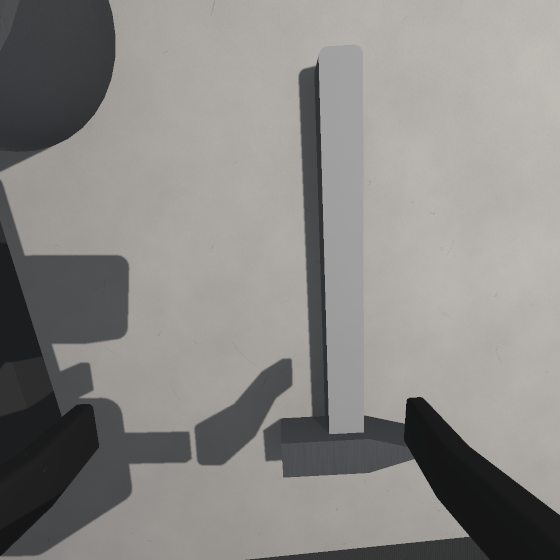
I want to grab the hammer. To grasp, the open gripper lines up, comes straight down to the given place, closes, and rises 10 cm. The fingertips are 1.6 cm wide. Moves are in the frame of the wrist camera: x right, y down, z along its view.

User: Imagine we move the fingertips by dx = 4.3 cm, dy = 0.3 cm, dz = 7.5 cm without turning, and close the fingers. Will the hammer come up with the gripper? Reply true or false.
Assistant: true
